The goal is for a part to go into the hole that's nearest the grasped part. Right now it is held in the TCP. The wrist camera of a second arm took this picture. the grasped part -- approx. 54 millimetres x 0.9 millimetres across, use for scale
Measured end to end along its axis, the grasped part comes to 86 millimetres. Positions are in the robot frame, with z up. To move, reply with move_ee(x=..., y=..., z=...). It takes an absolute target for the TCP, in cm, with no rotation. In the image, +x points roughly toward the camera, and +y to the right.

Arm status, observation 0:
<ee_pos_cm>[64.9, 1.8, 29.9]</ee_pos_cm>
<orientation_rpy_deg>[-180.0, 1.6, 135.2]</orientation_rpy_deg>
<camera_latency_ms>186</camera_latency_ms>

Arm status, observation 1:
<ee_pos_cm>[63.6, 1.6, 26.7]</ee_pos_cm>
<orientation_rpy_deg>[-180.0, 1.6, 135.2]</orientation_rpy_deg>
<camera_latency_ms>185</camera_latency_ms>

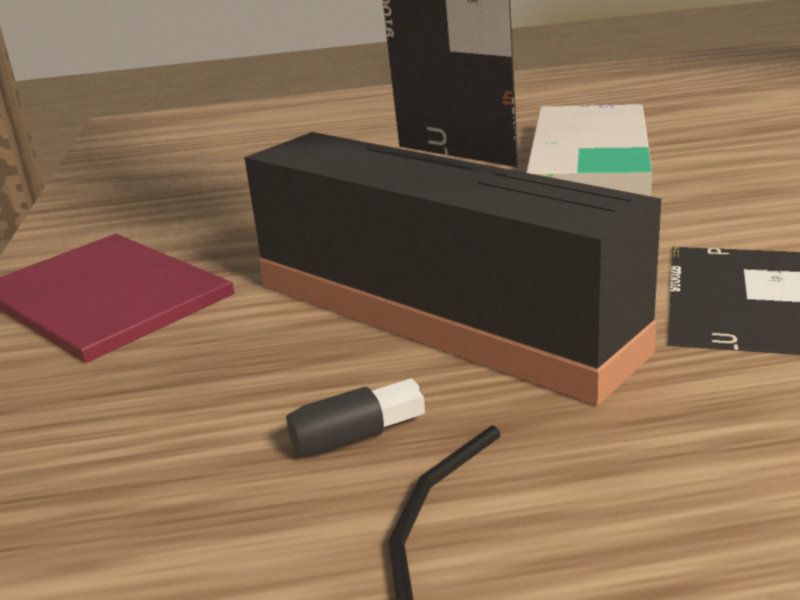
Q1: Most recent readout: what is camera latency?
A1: 185 ms

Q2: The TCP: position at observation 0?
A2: [64.9, 1.8, 29.9]

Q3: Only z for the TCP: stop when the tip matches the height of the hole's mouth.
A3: move_ee(x=63.6, y=1.6, z=26.3)

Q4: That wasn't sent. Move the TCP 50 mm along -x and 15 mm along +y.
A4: move_ee(x=58.6, y=3.1, z=26.7)
